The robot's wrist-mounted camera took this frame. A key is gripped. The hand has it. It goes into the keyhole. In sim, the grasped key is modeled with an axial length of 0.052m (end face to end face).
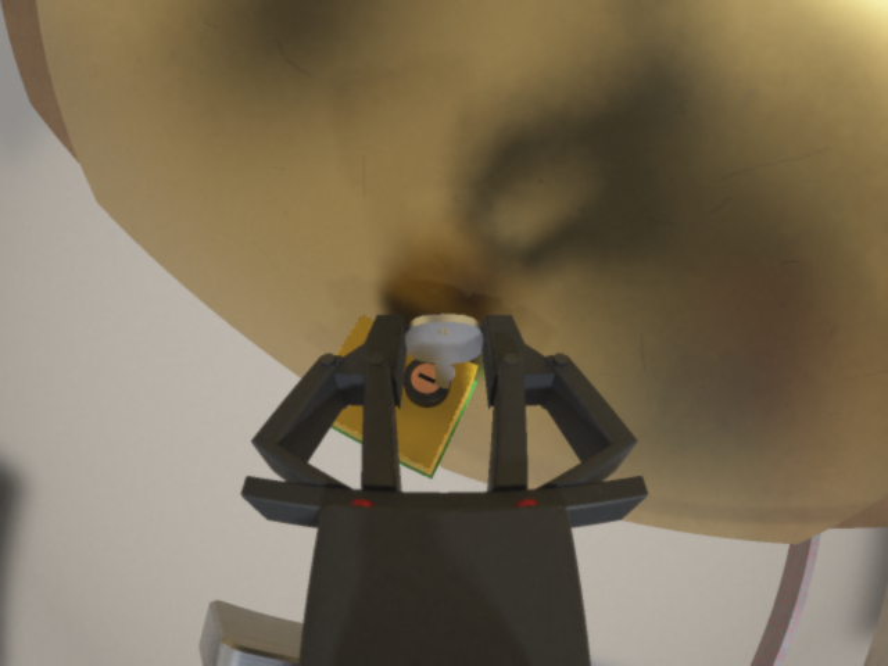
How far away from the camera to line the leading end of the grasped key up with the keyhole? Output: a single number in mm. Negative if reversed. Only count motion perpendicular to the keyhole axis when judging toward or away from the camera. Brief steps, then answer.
Tip at (445, 386), keyhole at (426, 378)
Gap along the axis ≈ 2.6 mm
Pushed straight in, it lands at (445, 387)
Its miss has a component of 9.2 px toward the camera
Scale that way ≈ 2.04 px/mm
Offset = 9.2 / 2.04 = 4.5 mm
Final answer: 4.5
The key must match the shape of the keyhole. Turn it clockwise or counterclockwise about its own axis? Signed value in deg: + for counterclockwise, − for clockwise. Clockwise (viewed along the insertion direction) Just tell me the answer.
-25
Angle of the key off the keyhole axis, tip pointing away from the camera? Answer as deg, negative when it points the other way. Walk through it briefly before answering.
Tip at (445, 386)
50 mm back along its center line: (443, 321)
If it were straight, that would be at (450, 337)
The difference has a component of 17.1 px away from the camera
At about 2.71 px/mm, that's 17.1 / 2.71 = 6.3 mm
Its rear end leans asin(6.3 / 50) = 7° that way, so its tip points toward the camera
Final answer: -7
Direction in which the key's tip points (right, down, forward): [0.02, 0.56, 0.83]
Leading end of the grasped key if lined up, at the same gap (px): (426, 376)
